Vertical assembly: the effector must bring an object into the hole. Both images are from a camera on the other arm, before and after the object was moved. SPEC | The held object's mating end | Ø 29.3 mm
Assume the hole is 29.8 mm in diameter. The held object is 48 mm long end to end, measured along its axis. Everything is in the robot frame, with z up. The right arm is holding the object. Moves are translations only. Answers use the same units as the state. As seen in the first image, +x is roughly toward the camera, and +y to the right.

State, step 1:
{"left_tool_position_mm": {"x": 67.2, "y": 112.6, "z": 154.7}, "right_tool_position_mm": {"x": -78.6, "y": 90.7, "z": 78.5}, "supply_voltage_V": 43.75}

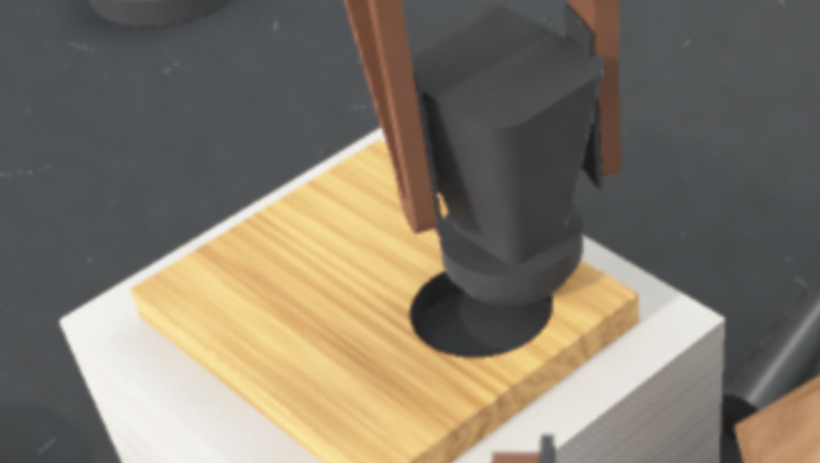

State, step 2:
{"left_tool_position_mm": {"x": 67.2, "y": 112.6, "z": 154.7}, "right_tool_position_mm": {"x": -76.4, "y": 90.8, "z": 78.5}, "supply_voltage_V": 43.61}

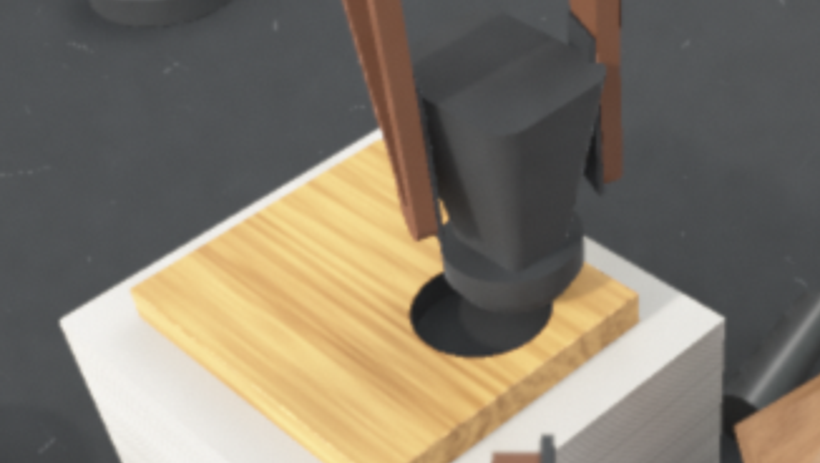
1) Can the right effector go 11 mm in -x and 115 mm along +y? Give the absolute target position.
{"x": -87.4, "y": 205.8, "z": 78.5}
